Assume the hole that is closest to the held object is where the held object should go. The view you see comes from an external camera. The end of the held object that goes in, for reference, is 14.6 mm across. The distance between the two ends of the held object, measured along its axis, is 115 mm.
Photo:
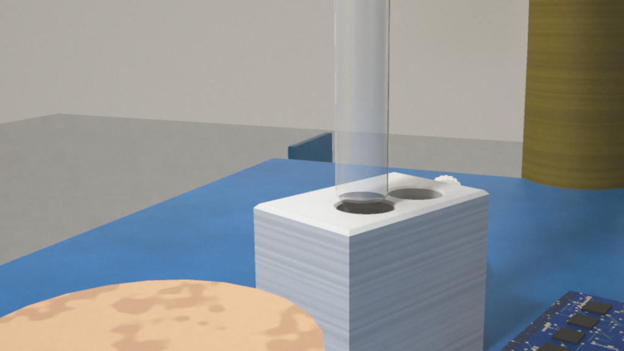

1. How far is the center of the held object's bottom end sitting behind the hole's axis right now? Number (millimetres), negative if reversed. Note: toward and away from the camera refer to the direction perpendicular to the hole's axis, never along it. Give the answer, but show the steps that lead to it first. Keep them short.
Tip at (361, 197), hole at (365, 205)
Gap along the axis ≈ 1.9 mm
Pushed straight in, it lands at (361, 203)
Its miss has a component of 1.8 px away from the viewer
Scale that way ≈ 0.94 px/mm
Offset = 1.8 / 0.94 = 1.9 mm
=> +1.9
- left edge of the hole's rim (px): (336, 205)
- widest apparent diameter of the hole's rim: 58 px
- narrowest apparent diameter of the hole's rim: 15 px
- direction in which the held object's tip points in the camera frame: [0.01, 0.98, 0.22]
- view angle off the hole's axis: 75 degrees
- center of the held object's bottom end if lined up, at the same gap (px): (365, 199)
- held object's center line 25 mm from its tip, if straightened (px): (361, 107)
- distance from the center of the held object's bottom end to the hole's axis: 2.2 mm
